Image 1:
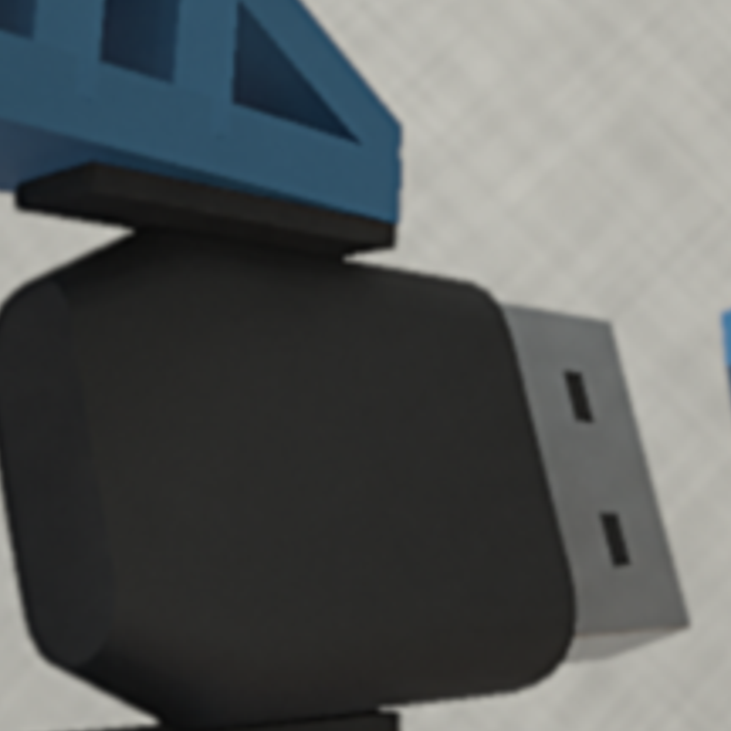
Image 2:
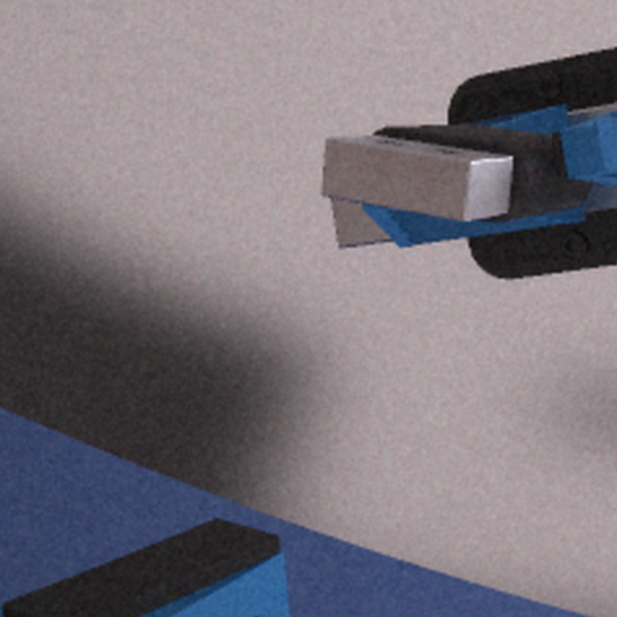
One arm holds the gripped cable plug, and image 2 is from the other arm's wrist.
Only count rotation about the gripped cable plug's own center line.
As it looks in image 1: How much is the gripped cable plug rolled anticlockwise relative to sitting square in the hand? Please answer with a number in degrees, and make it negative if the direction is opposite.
+17
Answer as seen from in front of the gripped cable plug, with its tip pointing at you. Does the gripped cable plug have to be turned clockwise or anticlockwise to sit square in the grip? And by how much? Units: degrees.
Anticlockwise, 17 degrees
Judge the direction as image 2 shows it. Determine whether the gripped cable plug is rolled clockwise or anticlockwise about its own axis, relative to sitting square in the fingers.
Clockwise
